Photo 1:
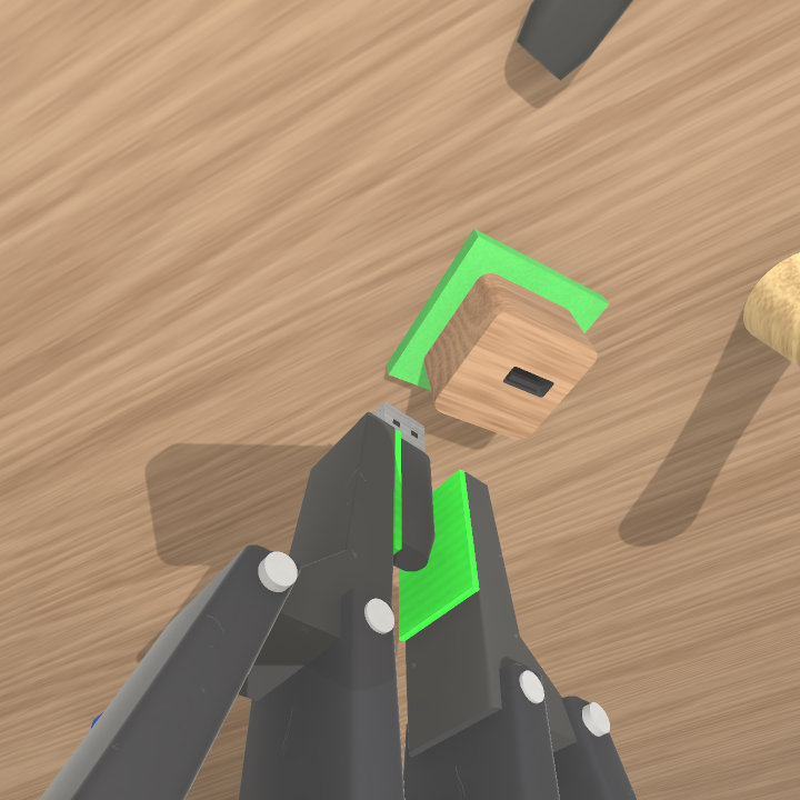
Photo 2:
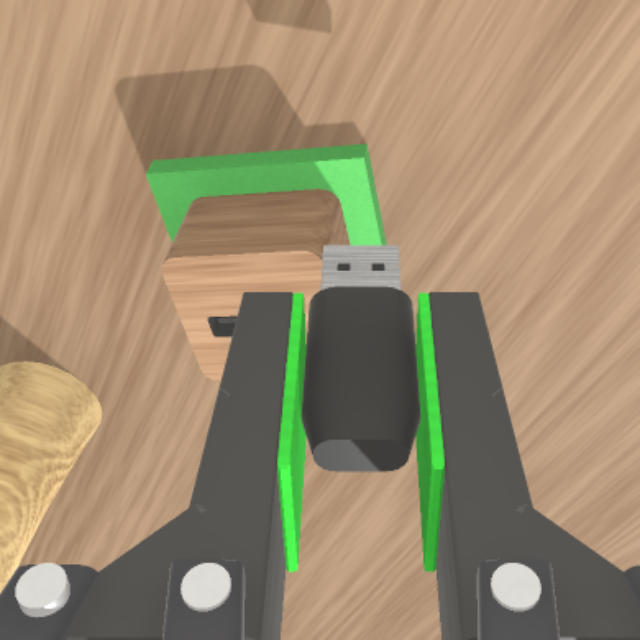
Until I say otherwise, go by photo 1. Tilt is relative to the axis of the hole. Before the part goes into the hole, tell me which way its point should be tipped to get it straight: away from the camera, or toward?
Toward
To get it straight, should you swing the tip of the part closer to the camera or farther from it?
closer
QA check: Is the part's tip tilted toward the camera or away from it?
The tip is tilted 5.0° away from the camera.
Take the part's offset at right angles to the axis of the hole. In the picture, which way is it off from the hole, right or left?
left
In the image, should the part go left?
No
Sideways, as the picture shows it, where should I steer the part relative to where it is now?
Further right
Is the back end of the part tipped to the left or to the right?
left
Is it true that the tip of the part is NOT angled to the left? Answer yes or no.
yes
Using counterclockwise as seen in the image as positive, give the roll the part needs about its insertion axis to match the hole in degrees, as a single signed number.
9.7
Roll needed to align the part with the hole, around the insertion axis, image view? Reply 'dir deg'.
ccw 9.7
